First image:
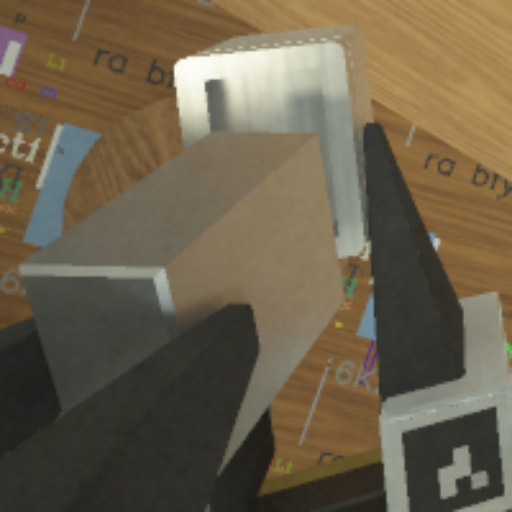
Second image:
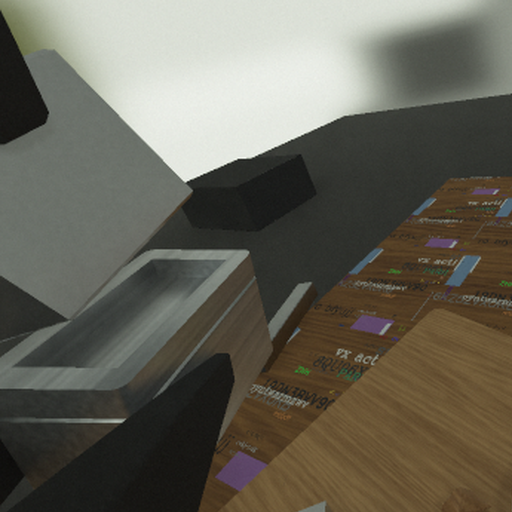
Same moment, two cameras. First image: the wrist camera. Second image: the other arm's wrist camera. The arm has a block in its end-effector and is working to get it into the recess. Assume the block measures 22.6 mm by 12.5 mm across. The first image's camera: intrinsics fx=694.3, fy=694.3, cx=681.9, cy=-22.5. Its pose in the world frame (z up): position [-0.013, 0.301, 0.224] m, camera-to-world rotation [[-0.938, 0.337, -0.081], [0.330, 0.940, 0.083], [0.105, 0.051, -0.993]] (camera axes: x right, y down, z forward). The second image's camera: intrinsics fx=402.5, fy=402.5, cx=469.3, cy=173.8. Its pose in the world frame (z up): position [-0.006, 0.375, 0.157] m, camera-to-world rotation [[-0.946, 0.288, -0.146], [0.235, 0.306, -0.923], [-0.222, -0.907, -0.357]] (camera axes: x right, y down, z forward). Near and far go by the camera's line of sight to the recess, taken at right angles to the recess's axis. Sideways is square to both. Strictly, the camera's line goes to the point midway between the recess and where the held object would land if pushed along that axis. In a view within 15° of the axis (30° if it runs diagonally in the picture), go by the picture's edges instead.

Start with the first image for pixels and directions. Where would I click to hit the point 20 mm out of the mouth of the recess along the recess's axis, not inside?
(228, 216)
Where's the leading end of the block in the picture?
(283, 215)
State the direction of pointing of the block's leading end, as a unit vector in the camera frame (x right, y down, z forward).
[0.04, -0.27, 0.96]
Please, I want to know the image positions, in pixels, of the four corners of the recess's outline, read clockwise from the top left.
(204, 80), (320, 66), (339, 236), (225, 257)
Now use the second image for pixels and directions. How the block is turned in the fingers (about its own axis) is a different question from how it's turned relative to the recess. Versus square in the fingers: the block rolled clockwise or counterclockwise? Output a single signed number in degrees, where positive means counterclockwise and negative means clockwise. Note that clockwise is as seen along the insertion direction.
0.0
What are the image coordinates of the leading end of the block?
(110, 258)
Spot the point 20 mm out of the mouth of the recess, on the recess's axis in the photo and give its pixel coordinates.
(90, 182)
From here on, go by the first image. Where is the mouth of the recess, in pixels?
(273, 160)
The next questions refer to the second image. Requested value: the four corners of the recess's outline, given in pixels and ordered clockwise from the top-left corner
(11, 366), (152, 259), (226, 259), (117, 368)
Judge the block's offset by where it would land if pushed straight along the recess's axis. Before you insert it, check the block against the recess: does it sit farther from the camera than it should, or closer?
Closer
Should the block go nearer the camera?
No
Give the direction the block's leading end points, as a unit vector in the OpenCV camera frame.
[0.38, 0.77, 0.52]
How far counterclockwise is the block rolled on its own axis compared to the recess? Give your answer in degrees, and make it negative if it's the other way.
-2.2
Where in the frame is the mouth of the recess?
(138, 303)
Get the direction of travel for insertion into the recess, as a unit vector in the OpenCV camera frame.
[0.00, 0.93, 0.38]
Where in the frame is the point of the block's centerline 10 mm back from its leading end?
(39, 203)
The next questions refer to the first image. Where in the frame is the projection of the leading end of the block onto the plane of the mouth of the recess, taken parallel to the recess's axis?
(301, 186)
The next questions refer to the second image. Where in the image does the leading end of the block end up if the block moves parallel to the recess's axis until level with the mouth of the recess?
(136, 323)
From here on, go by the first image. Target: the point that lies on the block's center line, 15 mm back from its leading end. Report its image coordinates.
(192, 306)
